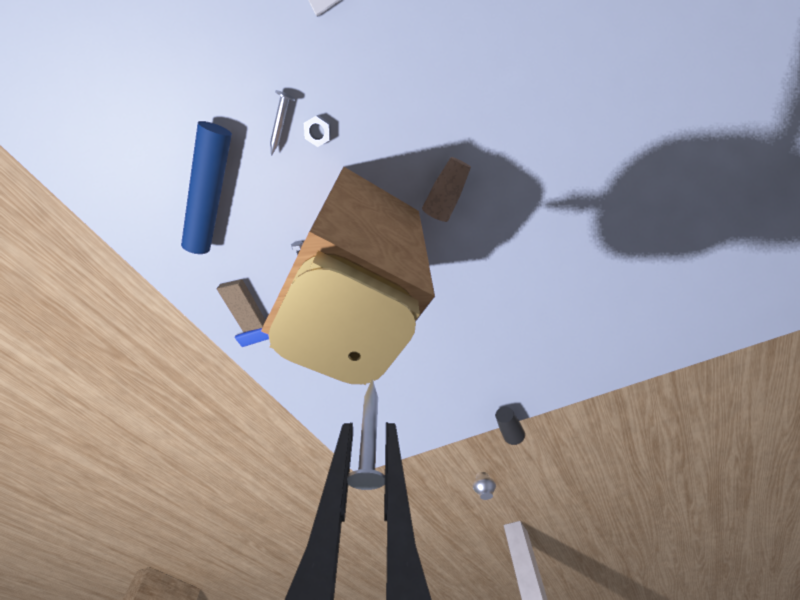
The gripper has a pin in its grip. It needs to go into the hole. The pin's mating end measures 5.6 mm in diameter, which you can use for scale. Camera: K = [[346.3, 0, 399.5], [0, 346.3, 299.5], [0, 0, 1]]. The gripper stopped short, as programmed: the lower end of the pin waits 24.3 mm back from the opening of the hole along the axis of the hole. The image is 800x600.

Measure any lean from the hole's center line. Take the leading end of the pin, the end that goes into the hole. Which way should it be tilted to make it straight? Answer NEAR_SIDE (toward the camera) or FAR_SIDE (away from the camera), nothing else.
FAR_SIDE
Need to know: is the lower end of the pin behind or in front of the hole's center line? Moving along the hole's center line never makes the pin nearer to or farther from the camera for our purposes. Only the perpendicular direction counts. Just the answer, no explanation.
in front
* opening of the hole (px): [354, 356]
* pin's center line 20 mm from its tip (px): [369, 425]
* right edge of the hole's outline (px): [360, 356]
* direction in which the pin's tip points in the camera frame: [-0.01, -0.63, 0.78]
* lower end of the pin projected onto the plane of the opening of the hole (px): [374, 341]
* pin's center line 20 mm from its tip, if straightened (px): [369, 422]
